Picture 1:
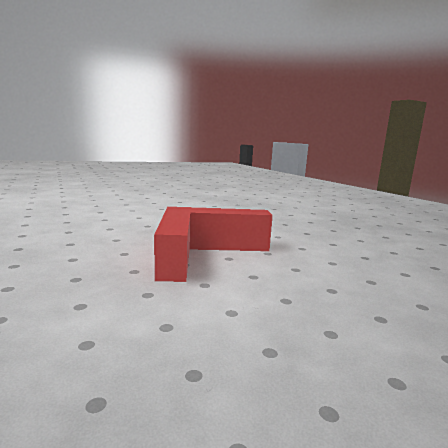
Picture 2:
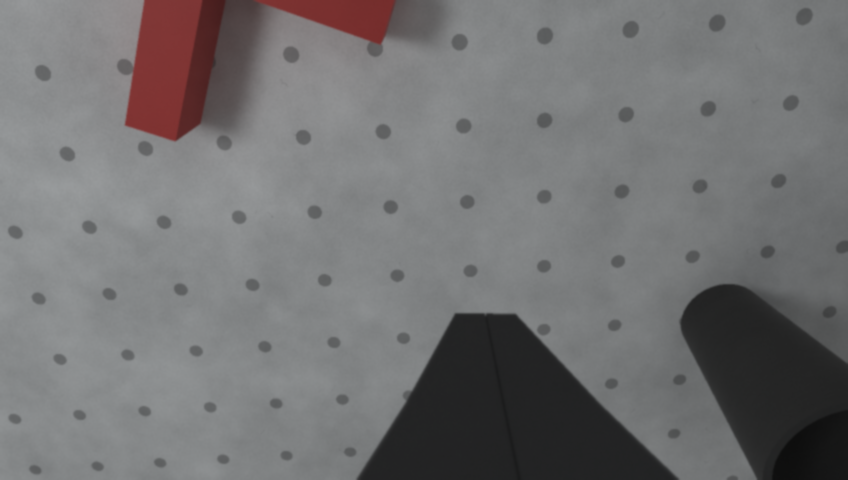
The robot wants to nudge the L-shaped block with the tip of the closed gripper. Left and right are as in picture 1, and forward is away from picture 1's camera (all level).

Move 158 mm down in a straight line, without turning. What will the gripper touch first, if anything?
Nothing
